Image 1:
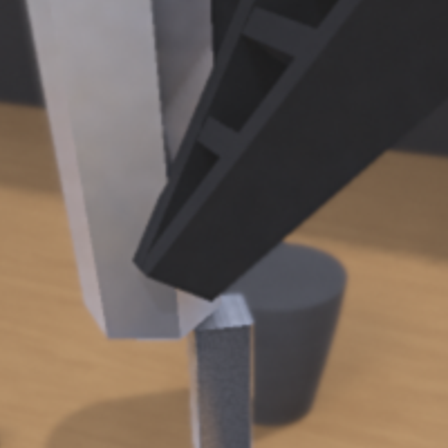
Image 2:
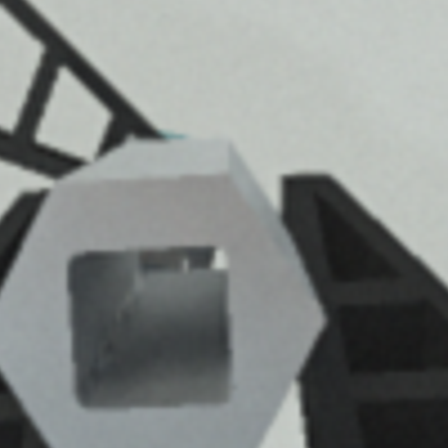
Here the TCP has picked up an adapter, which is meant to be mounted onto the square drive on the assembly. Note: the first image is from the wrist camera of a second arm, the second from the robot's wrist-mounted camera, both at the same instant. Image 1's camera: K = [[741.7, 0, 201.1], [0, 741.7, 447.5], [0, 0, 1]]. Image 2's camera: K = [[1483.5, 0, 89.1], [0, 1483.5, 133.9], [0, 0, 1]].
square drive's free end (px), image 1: [217, 311]
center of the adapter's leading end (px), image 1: [152, 306]
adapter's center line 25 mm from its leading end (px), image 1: [122, 47]
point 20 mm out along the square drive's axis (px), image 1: [211, 111]
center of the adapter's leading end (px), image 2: [183, 224]
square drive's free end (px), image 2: [139, 304]
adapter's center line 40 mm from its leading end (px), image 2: [158, 302]
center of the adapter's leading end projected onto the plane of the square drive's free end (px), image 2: [183, 224]
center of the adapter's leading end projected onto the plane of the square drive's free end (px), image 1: [153, 310]
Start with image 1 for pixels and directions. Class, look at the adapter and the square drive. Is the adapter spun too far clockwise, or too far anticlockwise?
anticlockwise
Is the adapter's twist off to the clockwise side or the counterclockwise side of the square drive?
counterclockwise
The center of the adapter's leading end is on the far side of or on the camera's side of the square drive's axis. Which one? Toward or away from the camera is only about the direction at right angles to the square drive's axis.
far side
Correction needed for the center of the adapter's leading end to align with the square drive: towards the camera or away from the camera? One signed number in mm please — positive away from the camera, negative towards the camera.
-1
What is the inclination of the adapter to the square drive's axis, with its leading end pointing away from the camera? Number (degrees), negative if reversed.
2.8
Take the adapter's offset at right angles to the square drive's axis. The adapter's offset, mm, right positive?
-7 mm
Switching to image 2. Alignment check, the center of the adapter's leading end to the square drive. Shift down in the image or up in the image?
down
